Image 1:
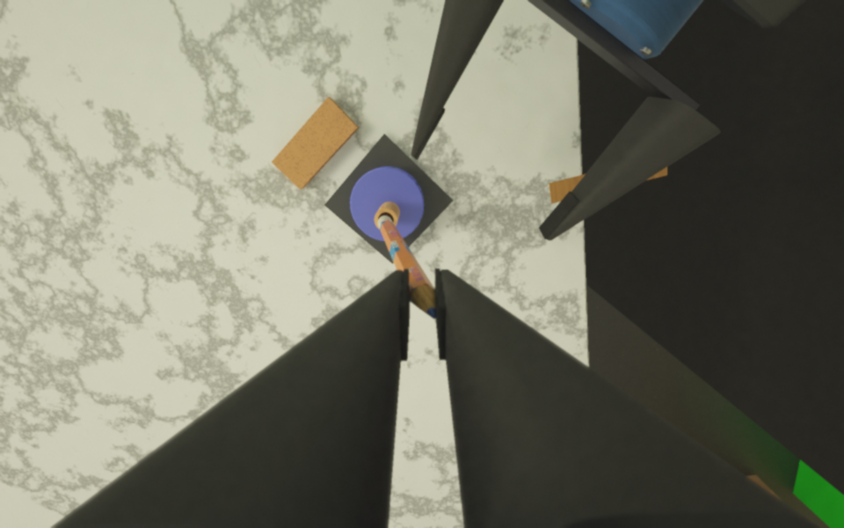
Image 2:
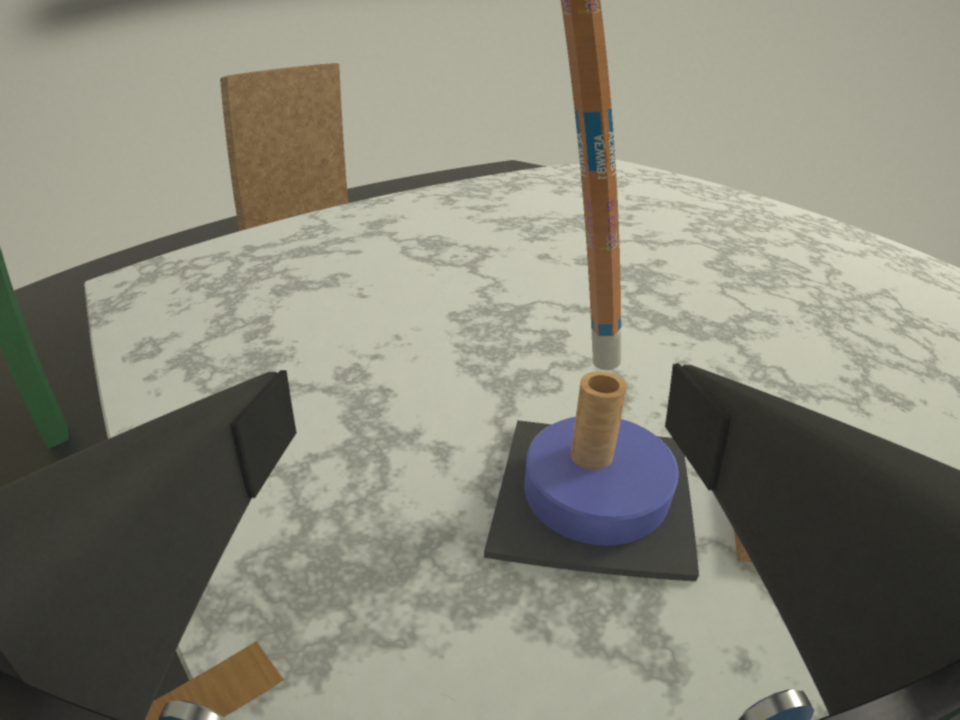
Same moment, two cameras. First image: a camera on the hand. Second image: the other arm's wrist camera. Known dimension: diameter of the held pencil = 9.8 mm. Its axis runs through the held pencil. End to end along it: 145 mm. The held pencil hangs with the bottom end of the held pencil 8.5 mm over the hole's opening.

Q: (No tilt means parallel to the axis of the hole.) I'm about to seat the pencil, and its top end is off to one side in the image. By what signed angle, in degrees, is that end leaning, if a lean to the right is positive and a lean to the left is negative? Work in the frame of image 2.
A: -7°
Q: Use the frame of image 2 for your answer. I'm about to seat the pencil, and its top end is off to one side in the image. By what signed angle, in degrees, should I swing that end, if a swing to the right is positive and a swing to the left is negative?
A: 7°
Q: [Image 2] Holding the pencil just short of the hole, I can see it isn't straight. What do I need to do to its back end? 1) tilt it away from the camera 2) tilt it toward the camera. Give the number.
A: 1
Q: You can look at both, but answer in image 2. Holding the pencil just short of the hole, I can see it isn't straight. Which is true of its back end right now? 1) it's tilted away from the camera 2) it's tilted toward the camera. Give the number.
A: 2
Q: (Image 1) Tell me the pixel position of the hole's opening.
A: [385, 220]
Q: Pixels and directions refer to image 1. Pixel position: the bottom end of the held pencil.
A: [384, 222]
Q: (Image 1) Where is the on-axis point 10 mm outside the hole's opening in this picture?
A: [384, 222]
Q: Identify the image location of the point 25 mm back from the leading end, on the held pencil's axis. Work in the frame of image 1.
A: [388, 230]
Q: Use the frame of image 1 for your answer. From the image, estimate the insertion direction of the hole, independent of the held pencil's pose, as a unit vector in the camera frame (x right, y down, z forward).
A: [-0.01, -0.32, 0.95]
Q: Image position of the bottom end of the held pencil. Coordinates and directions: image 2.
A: [606, 363]
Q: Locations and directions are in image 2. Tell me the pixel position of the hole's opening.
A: [603, 383]
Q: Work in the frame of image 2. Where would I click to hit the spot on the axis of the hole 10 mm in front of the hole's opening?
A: [607, 359]
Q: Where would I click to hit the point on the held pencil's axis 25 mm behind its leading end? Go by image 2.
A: [605, 300]
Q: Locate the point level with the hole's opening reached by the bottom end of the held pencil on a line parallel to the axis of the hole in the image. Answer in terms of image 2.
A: [603, 384]
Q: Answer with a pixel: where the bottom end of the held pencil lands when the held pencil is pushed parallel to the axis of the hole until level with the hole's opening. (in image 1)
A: [385, 220]
